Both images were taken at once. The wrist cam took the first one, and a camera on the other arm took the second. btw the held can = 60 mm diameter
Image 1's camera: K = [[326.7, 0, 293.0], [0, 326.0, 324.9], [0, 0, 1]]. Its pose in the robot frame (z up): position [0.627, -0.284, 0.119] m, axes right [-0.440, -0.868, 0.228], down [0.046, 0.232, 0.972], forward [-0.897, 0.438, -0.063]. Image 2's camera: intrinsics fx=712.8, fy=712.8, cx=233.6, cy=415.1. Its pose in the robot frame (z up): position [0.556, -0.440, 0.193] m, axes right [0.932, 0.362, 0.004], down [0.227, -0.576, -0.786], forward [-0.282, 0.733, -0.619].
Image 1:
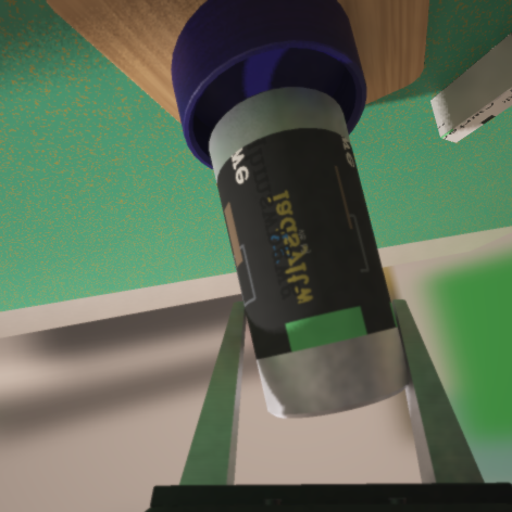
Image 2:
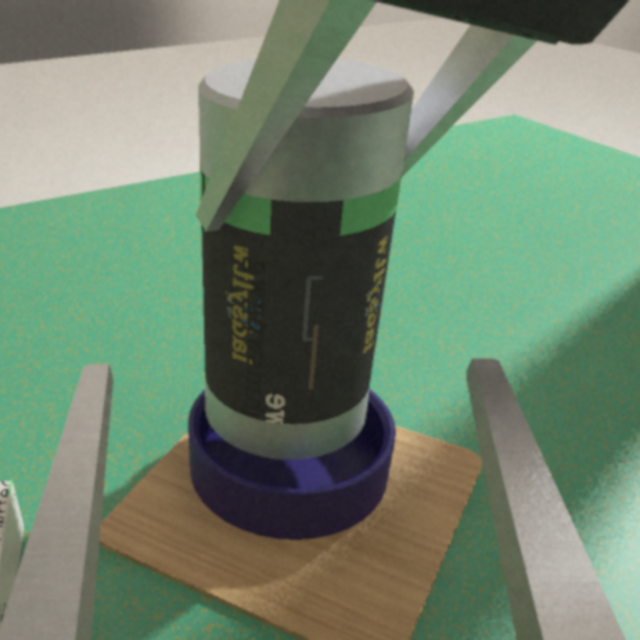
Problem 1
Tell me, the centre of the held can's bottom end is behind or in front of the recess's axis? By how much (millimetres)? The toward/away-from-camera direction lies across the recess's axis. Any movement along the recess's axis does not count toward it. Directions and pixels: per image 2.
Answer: 3.5 mm behind
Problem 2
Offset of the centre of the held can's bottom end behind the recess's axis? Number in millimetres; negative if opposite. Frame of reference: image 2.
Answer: 3.5
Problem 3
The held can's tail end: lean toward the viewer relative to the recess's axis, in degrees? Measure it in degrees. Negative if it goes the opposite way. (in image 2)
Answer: -0.1
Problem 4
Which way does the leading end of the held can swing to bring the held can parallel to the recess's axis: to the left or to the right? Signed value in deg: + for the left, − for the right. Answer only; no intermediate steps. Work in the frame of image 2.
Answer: -0.1
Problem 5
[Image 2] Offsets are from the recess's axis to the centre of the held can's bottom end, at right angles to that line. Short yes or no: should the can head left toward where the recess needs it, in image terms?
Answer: No
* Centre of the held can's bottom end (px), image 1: [276, 138]
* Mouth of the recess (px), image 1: [276, 128]
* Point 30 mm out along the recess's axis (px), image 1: [292, 193]
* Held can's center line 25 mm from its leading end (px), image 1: [289, 191]
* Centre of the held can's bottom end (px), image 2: [284, 410]
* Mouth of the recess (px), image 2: [291, 420]
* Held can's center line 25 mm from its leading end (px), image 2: [288, 355]
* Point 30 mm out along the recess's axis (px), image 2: [295, 353]
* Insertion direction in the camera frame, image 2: [0.00, 0.79, 0.62]
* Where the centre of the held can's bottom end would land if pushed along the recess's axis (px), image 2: [284, 414]
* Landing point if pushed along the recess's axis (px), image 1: [275, 134]
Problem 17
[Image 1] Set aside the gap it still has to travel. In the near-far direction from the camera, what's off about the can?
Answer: It's too far from the camera.
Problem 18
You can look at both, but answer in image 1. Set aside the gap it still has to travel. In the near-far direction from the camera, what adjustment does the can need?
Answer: Move it nearer the camera.
